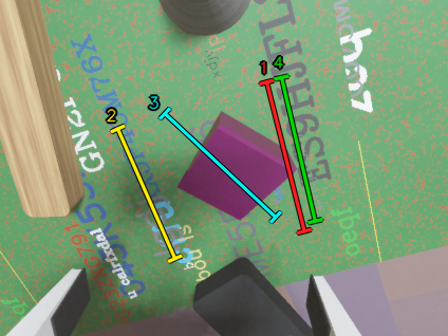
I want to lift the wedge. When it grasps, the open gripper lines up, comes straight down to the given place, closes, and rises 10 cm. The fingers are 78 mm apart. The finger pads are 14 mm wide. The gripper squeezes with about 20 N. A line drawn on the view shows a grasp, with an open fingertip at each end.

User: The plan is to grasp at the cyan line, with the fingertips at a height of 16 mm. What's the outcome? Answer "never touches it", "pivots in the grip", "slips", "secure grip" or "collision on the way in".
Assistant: secure grip
